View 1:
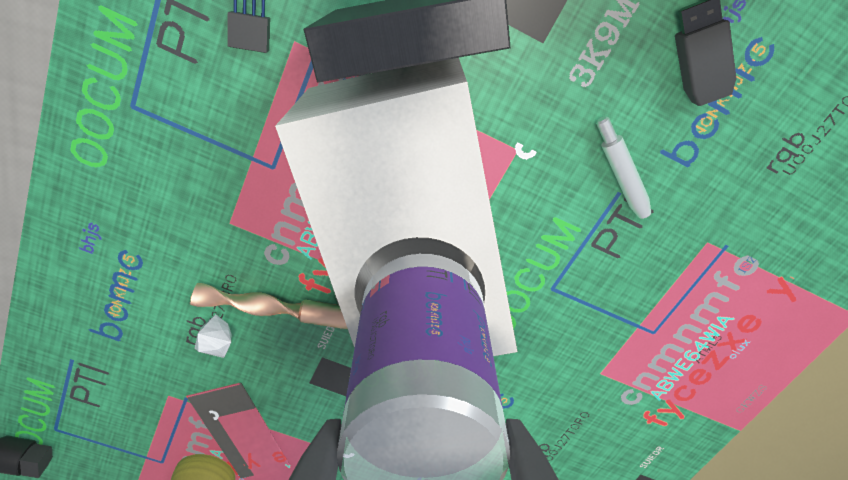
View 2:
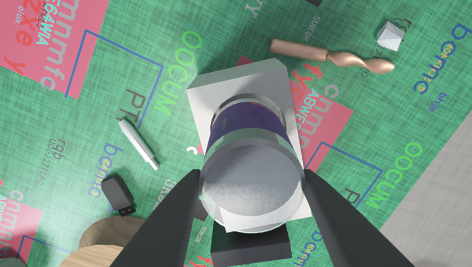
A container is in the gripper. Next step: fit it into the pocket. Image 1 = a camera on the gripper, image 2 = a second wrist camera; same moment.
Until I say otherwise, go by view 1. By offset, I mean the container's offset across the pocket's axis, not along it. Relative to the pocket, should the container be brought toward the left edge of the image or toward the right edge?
It should be brought toward the left edge.

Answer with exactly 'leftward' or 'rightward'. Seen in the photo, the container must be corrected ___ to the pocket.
leftward
